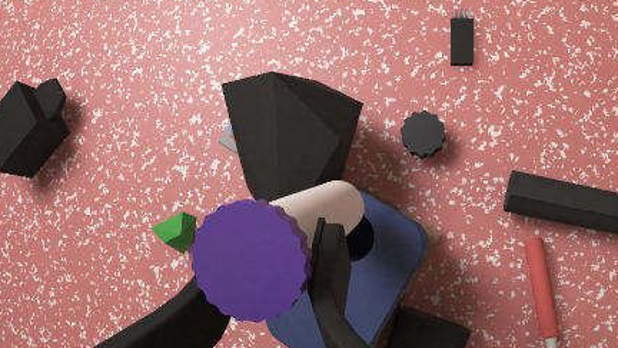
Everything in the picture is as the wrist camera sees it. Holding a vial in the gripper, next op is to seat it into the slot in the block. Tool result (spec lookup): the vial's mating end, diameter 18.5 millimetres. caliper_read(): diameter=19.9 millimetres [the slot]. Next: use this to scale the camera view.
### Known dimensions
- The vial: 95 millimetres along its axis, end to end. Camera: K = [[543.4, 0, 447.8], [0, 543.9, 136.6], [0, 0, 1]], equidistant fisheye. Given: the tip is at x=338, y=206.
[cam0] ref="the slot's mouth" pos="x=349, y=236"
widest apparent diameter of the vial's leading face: 47 px
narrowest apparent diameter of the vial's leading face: 45 px
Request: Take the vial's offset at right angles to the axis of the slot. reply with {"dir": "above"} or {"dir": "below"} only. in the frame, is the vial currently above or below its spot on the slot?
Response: {"dir": "above"}
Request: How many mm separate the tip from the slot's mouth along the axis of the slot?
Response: Hard to tell when looking along the axis: about 12 to 34 mm. A look from the side would help.
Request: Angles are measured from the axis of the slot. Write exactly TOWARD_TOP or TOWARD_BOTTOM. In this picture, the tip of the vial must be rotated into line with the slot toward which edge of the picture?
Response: TOWARD_BOTTOM
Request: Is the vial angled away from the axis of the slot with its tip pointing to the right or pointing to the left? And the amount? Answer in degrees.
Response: left, 1°
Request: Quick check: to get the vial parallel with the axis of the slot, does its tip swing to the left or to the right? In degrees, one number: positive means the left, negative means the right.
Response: -1
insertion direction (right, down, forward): [0.00, 0.17, 0.98]
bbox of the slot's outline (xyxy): [324, 211, 374, 261]
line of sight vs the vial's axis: 12°
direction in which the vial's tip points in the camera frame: [-0.02, 0.01, 1.00]
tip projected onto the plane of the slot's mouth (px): x=348, y=208
